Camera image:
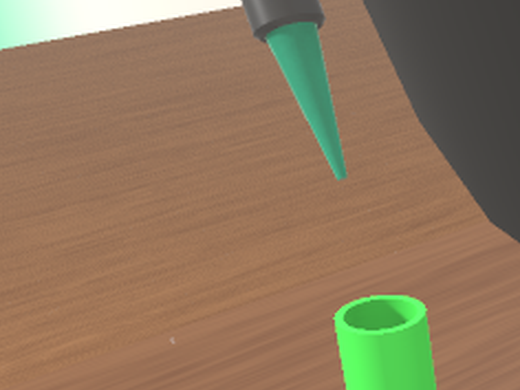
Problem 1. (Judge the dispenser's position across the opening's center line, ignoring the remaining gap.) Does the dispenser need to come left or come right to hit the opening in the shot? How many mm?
Right, 3 mm
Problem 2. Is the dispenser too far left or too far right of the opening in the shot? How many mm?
Left, 3 mm
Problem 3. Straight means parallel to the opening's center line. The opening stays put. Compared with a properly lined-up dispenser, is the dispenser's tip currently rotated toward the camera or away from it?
The tip is rotated 29° toward the camera.
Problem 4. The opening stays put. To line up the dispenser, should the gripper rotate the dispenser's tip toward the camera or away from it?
Rotate the tip 29° away from the camera.
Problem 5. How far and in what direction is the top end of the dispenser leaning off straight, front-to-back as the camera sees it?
29° away from the camera
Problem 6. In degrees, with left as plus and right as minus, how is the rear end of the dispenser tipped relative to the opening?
+10°
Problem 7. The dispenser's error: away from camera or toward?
Toward the camera.
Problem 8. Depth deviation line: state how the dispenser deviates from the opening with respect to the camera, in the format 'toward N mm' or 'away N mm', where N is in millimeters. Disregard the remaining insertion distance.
toward 6 mm
